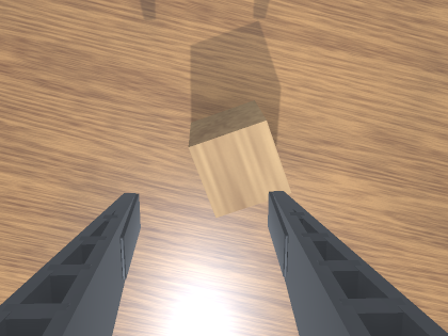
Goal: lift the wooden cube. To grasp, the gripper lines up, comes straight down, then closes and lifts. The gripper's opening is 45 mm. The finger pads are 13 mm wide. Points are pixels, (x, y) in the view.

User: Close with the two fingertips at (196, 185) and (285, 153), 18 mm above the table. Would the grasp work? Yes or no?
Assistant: Yes
